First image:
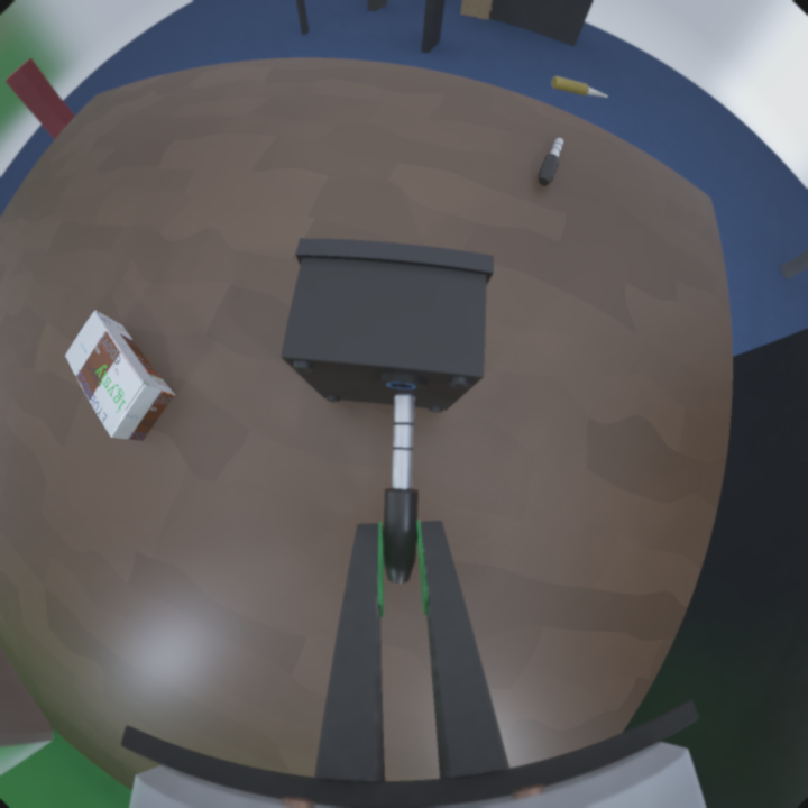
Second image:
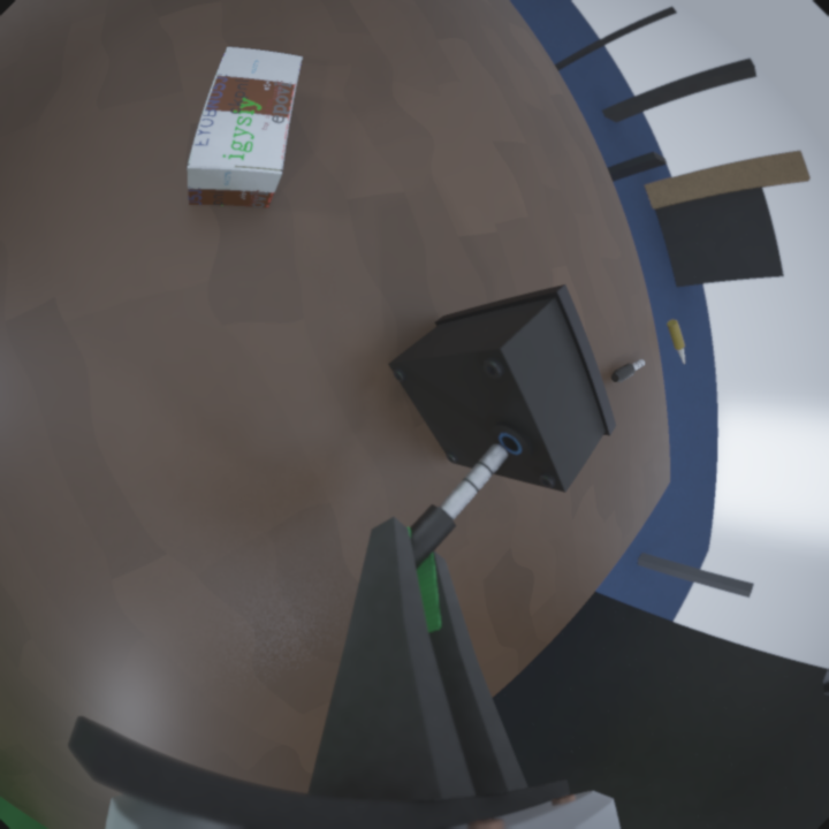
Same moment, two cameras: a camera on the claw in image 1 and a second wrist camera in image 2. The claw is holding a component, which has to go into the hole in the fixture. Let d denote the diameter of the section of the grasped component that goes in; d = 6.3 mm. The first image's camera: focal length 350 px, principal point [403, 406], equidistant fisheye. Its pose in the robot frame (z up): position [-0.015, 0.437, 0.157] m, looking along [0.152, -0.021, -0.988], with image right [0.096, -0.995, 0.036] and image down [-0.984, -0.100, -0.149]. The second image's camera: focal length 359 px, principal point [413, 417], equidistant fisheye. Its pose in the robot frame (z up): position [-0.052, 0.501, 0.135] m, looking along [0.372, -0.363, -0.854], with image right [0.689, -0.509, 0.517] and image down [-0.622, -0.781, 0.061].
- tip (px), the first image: [404, 393]
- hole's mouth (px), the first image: [401, 385]
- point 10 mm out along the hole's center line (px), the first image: [397, 418]
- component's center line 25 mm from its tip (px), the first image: [402, 474]
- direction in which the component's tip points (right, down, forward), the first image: [0.03, -0.99, 0.11]
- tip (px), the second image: [501, 449]
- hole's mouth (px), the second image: [510, 443]
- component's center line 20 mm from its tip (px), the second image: [464, 492]
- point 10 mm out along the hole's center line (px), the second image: [492, 464]
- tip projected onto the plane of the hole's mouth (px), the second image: [504, 445]
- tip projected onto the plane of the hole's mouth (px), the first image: [405, 388]

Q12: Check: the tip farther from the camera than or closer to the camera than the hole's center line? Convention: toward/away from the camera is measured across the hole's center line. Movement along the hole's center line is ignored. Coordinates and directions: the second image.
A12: farther

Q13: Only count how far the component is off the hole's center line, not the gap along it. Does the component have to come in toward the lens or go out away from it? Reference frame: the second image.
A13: in

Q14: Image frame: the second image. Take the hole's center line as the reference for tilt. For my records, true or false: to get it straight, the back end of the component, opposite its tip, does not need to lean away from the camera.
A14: True
